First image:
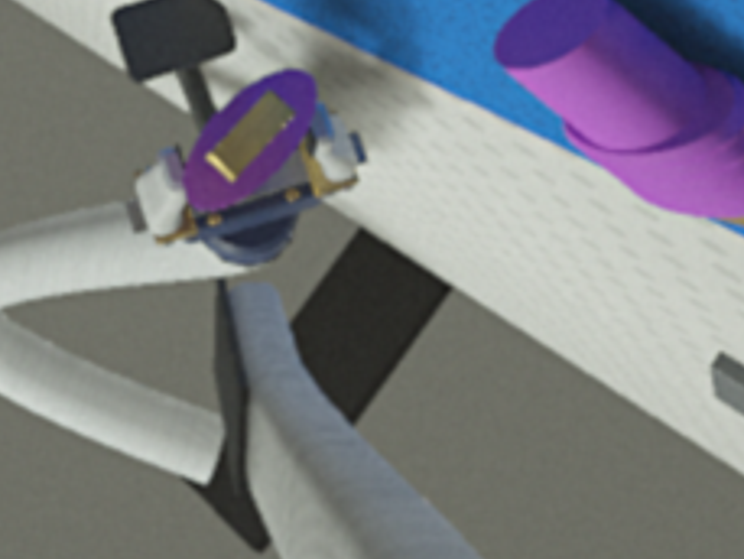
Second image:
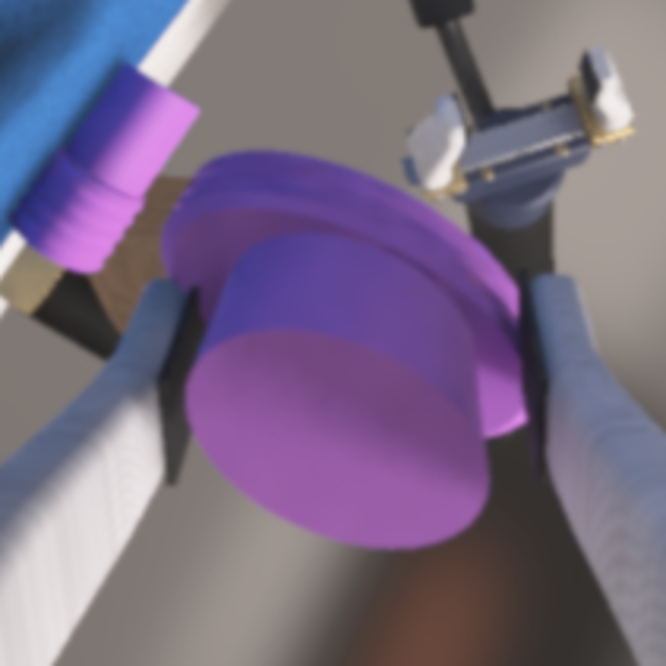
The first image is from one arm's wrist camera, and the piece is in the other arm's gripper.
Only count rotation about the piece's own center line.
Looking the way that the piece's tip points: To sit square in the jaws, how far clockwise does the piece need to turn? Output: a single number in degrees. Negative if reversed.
-30
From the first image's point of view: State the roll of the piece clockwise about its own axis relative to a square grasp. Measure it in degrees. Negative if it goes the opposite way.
-30
